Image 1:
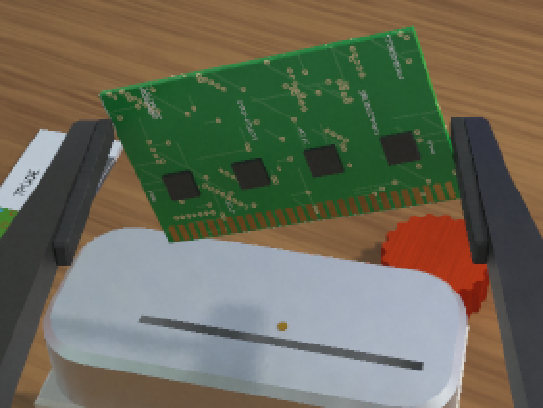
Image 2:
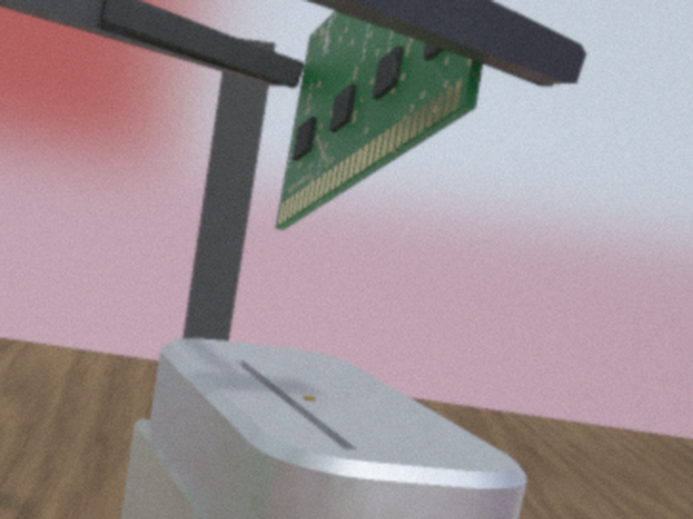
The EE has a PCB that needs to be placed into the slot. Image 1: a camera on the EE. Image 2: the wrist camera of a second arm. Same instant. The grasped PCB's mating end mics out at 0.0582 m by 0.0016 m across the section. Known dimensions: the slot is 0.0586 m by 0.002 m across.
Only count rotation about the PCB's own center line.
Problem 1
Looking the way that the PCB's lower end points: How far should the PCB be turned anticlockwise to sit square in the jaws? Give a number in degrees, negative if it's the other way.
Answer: 11.0

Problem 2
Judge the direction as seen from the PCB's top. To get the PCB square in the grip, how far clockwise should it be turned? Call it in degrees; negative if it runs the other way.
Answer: -11.0

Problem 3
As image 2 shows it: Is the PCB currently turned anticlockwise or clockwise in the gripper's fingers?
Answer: anticlockwise
